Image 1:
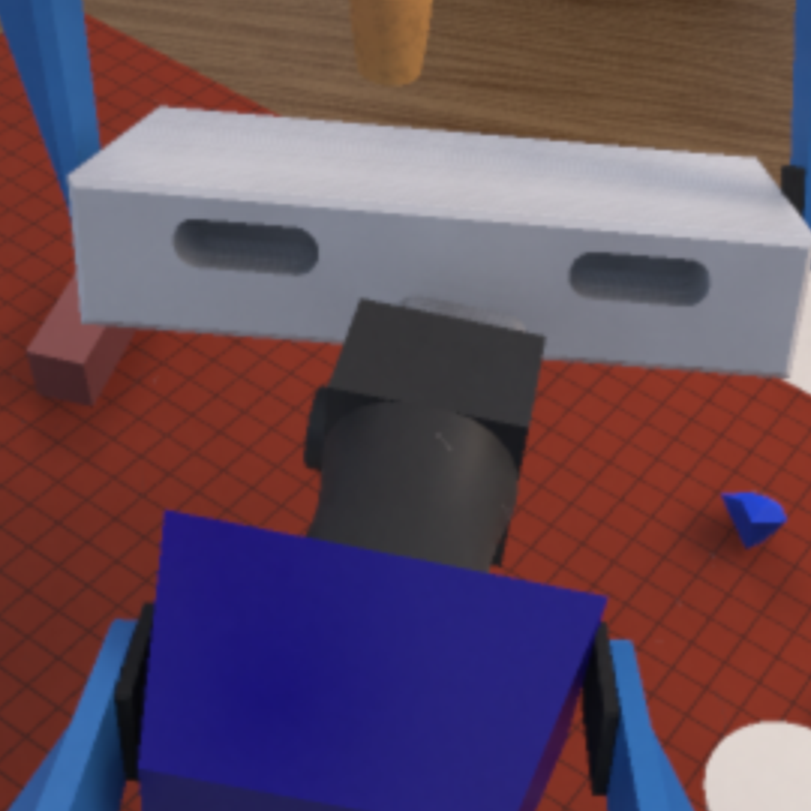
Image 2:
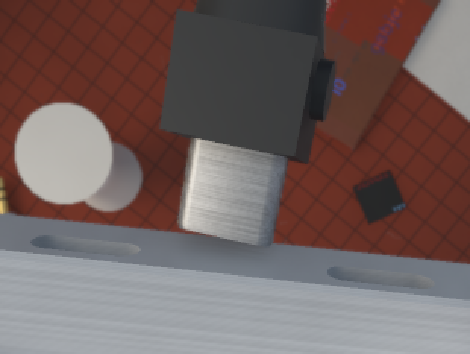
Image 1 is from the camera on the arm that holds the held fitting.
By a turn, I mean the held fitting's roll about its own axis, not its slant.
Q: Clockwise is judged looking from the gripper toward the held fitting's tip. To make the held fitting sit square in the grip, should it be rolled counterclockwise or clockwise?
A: Counterclockwise
